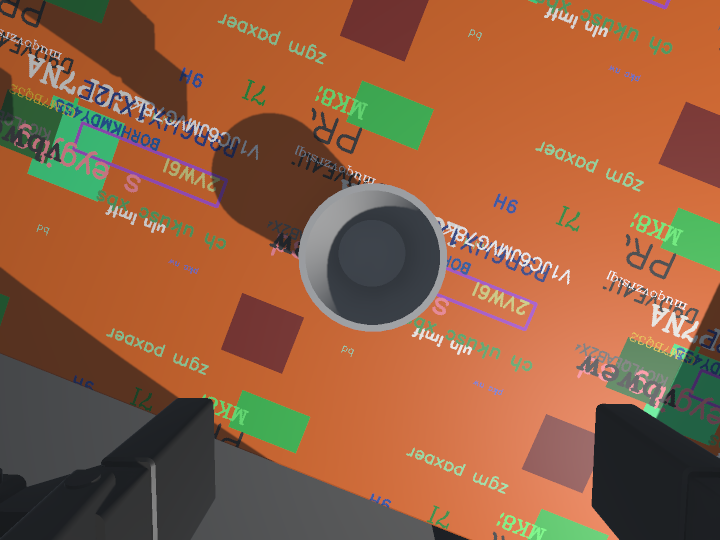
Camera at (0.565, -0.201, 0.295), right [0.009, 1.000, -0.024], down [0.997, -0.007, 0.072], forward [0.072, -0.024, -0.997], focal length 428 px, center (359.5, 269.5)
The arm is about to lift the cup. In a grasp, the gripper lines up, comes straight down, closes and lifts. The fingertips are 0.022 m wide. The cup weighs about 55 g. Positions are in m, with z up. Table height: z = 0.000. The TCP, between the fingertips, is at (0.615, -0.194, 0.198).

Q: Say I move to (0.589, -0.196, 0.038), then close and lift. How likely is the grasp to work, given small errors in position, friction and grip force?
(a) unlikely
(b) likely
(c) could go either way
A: b
